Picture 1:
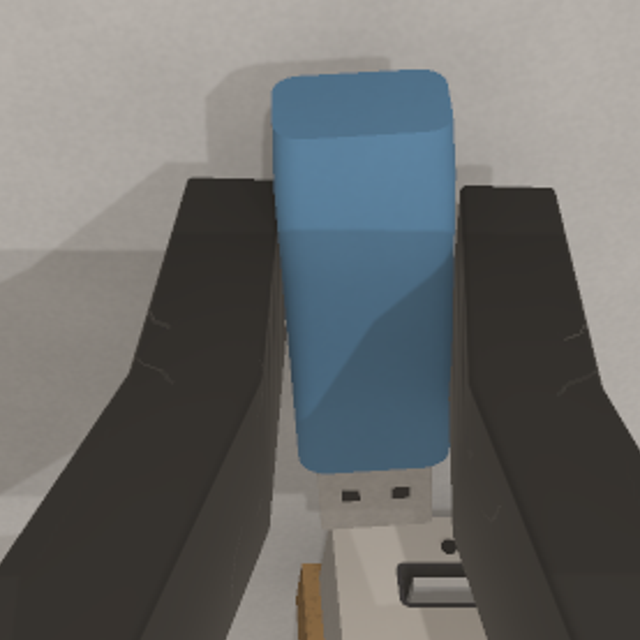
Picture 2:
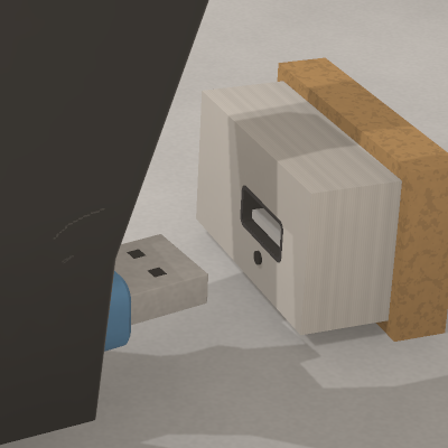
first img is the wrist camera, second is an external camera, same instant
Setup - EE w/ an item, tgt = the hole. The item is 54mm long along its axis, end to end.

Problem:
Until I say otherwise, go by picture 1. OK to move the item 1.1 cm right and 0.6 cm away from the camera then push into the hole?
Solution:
Not yet. Swing the item's rear end 9 degrees right, pivoting on its tip. Then make that move, and guide it straight in.

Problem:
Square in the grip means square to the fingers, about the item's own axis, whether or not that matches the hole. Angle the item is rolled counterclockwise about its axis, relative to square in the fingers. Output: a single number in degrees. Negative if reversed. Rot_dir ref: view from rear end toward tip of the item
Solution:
5
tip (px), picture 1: (375, 511)
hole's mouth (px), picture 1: (454, 584)
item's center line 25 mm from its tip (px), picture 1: (369, 348)
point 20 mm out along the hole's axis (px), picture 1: (487, 479)
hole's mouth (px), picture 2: (261, 223)
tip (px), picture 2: (184, 267)
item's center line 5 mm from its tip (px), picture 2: (151, 276)
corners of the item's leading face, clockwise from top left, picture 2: (161, 232), (209, 273), (208, 303), (160, 262)
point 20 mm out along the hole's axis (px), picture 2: (126, 242)
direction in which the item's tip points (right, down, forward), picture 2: [0.88, -0.21, 0.43]
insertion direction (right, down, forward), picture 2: [0.94, -0.12, 0.32]
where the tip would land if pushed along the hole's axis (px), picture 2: (299, 250)
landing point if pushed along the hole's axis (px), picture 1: (356, 597)
